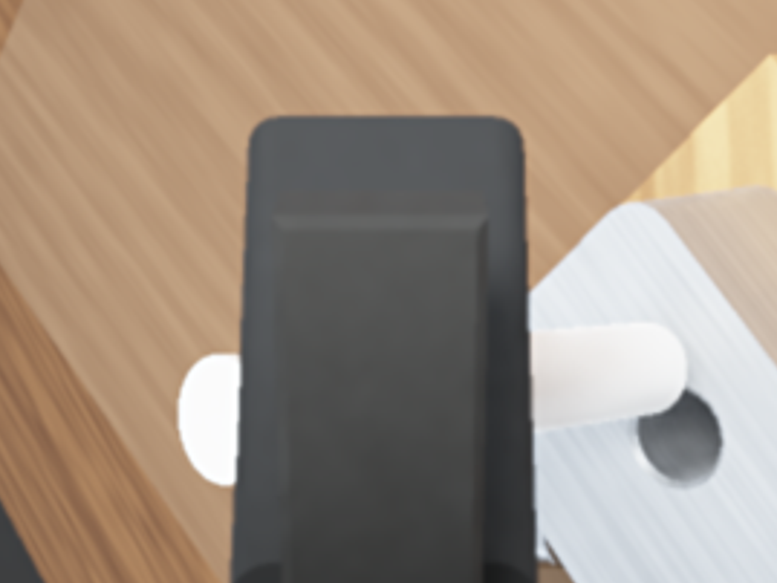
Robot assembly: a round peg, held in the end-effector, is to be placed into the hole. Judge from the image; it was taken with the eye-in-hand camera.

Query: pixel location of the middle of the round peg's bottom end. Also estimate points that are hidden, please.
(646, 368)
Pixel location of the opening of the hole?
(675, 436)
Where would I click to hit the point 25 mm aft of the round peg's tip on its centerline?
(547, 380)
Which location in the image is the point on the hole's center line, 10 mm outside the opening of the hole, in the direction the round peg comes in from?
(640, 449)
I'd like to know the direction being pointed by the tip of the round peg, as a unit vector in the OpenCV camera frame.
[0.67, -0.06, 0.74]
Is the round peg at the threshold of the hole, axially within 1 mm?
Yes
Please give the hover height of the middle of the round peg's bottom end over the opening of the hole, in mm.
0.8
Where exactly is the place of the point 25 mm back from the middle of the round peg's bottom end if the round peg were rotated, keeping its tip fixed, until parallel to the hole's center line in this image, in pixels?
(552, 397)
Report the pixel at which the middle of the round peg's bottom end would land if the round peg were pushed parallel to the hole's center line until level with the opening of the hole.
(649, 367)
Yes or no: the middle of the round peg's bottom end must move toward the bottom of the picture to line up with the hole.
Yes
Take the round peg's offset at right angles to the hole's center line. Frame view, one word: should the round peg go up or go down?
down
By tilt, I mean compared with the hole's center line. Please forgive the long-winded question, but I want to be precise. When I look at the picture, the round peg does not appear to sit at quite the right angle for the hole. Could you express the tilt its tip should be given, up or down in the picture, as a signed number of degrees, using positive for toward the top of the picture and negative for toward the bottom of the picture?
+5.7°
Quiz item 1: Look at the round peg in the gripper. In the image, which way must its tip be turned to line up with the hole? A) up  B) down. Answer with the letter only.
A
